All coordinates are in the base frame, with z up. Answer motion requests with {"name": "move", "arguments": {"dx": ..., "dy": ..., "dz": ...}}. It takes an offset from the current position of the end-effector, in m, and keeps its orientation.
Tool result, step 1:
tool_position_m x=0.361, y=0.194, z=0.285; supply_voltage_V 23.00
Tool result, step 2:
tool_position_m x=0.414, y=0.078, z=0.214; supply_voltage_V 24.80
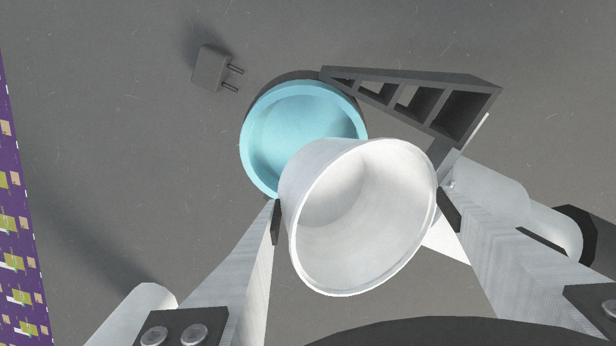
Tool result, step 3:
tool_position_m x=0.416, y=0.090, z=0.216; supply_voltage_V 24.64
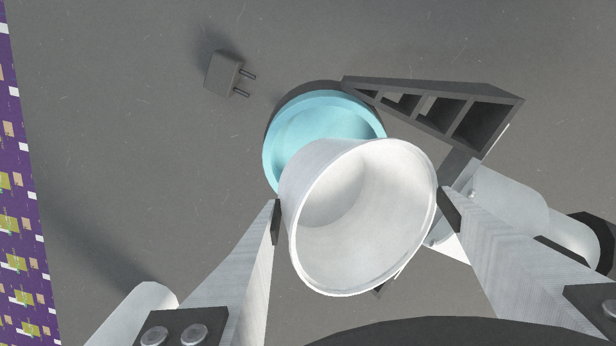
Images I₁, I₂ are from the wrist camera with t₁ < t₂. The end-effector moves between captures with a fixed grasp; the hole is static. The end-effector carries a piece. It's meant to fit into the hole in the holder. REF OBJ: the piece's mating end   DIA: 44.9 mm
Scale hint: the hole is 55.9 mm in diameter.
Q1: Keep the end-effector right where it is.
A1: {"name": "move", "arguments": {"dx": 0.000, "dy": 0.000, "dz": 0.000}}
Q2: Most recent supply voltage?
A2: 24.64 V
